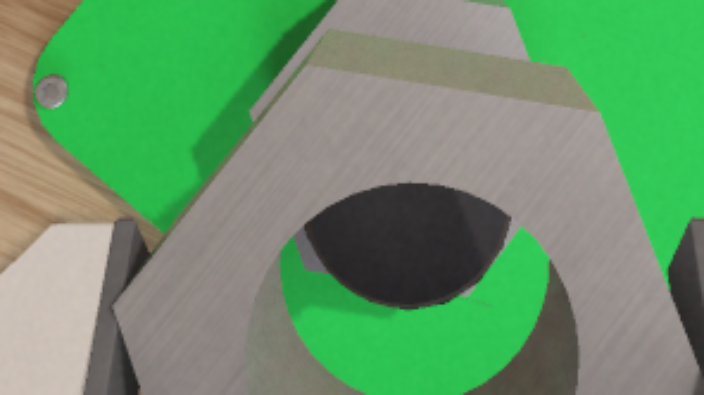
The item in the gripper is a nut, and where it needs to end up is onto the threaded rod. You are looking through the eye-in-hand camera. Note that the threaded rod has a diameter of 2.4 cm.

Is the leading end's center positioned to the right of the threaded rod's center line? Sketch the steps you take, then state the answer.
Leading end at (414, 261), threaded rod at (407, 198)
Gap along the axis ≈ 20.2 mm
Pushed straight on, it lands at (414, 203)
Its miss has a component of 6.8 px to the right
Scale that way ≈ 9.24 px/mm
Offset = 6.8 / 9.24 = 0.7 mm
Answer: Yes

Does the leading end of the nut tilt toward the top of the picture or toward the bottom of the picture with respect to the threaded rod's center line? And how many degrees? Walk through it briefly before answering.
Leading end at (414, 261)
20 mm back along its center line: (412, 353)
If it were straight, that would be at (414, 345)
The difference has a component of 7.7 px toward the bottom of the picture
At about 14.47 px/mm, that's 7.7 / 14.47 = 0.5 mm
Its tail end leans asin(0.5 / 20) = 1° that way, so its leading end points toward the top of the picture
Answer: 1° up

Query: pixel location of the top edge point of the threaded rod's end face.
(407, 95)

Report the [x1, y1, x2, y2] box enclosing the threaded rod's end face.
[307, 95, 507, 304]

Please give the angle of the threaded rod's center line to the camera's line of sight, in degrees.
14
